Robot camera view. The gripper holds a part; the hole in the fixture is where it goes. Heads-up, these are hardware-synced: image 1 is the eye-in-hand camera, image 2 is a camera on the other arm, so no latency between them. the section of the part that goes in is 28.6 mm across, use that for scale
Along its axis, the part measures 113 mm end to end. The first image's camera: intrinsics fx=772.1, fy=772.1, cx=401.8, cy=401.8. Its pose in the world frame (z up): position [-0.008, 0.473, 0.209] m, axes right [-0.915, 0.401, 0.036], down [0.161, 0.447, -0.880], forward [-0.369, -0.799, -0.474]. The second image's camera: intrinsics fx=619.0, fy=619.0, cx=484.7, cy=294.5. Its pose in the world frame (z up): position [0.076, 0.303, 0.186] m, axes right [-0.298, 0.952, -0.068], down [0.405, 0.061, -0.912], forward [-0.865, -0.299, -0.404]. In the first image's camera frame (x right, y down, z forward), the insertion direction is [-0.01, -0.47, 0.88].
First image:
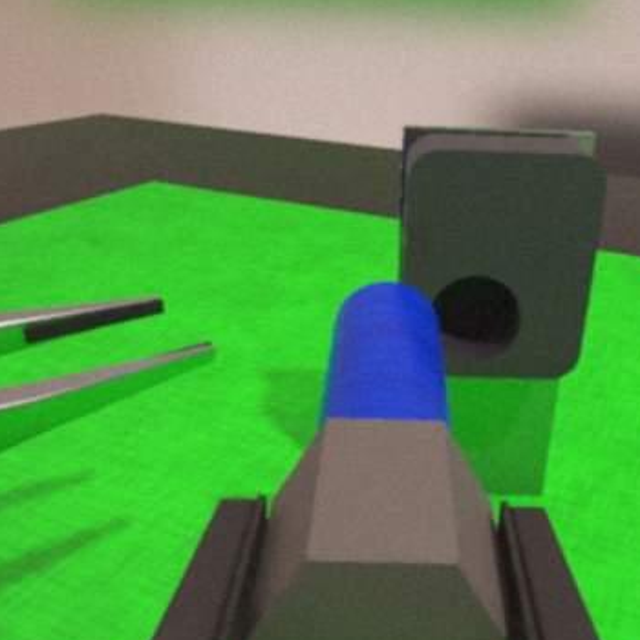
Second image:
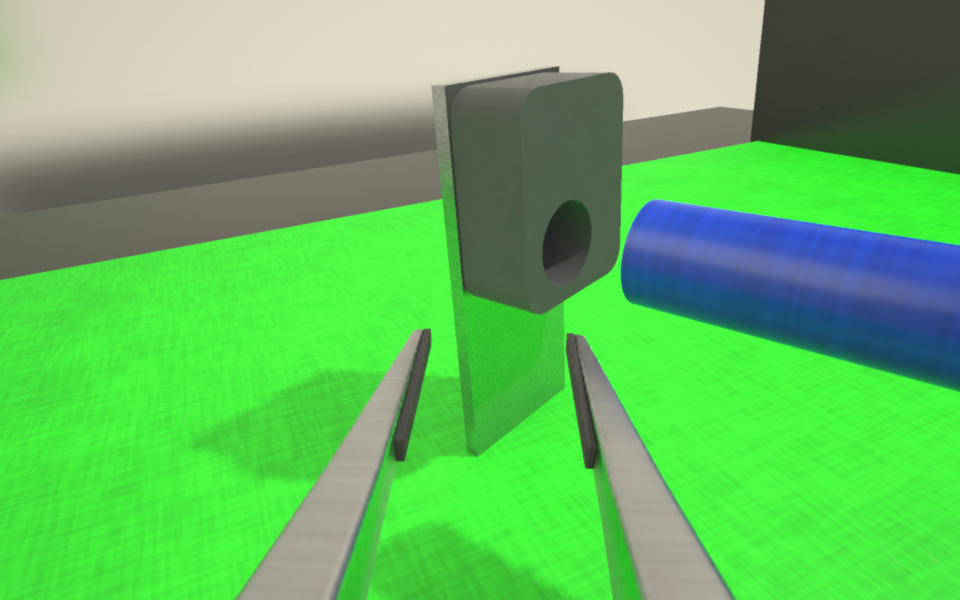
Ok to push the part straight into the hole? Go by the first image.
Not yet. Shift the part 26.6 mm right and 18.7 mm farther from the camera. Then guide it straight in.
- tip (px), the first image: (386, 331)
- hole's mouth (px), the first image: (474, 320)
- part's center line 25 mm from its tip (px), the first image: (385, 373)
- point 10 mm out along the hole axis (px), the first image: (477, 332)
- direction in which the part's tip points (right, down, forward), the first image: [-0.01, -0.49, 0.87]
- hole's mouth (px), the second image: (568, 243)
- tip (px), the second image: (647, 252)
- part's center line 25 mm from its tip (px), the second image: (741, 272)
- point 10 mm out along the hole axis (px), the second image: (592, 248)
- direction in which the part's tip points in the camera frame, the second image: [-0.76, -0.24, 0.61]
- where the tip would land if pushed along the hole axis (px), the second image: (515, 227)
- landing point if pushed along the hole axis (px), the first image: (388, 276)
